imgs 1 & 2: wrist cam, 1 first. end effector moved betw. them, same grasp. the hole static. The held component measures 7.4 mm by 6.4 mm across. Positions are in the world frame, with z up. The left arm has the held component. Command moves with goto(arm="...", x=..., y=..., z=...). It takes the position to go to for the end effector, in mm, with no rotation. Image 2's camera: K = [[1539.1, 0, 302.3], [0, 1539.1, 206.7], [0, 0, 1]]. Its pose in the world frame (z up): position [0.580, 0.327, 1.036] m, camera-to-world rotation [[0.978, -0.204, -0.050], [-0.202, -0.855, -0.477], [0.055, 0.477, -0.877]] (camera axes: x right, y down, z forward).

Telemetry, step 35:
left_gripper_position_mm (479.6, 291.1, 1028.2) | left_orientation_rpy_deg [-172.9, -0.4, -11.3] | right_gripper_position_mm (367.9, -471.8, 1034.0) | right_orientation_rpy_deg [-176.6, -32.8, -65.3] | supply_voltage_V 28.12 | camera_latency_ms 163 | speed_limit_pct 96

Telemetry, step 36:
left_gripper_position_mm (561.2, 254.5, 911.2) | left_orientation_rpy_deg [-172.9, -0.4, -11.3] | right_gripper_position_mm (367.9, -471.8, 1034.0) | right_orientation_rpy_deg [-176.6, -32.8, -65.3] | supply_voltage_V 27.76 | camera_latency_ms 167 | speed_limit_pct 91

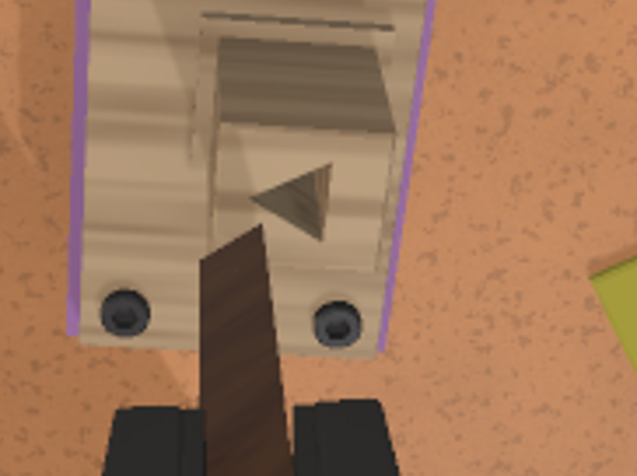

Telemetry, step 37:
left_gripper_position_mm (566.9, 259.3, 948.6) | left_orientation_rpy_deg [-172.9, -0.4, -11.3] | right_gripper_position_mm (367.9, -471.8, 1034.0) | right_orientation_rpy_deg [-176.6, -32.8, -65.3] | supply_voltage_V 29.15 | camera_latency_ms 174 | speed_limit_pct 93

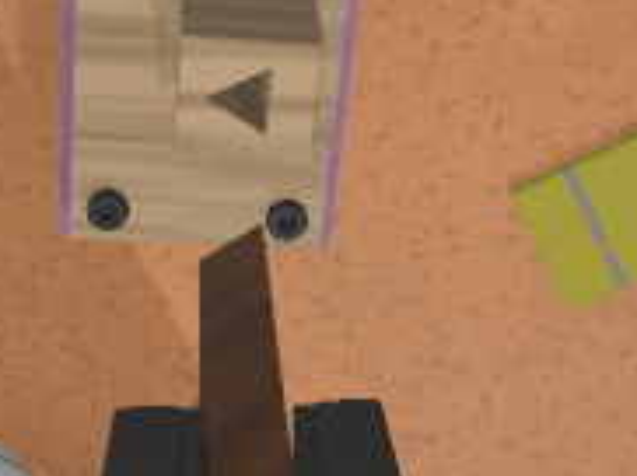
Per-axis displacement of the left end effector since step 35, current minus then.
(87.3, -31.8, -79.6)

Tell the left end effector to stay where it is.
goto(arm="left", x=566.9, y=259.3, z=948.6)

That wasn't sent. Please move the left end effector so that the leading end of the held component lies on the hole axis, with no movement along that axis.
goto(arm="left", x=568.2, y=258.0, z=948.6)

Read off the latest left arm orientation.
[-172.9, -0.4, -11.3]
